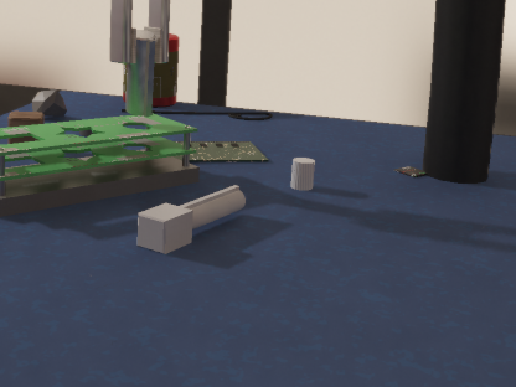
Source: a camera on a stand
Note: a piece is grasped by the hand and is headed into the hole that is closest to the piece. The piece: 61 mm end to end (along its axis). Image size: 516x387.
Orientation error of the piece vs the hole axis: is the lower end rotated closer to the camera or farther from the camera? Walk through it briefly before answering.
If it were straight, the piece would be seen about 78° from end-on
It's seen about 65° from end-on
Its tail end leans 78 - 65 = 13° closer to the camera, so its lower end points farther from the camera
Final answer: farther

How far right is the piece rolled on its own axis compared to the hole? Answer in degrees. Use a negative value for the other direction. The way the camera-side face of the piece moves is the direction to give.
3

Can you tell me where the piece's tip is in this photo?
[138, 111]

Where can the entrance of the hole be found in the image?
[137, 125]

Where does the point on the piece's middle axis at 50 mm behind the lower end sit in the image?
[141, 47]

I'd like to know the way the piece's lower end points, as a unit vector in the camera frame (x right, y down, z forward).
[-0.13, 0.88, 0.46]

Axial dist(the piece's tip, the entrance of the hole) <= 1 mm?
no

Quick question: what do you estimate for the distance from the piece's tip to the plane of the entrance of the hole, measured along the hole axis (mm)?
9.1 mm

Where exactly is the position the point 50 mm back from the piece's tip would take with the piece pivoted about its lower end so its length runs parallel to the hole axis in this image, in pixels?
[140, 43]

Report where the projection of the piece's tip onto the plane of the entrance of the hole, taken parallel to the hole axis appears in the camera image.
[138, 123]
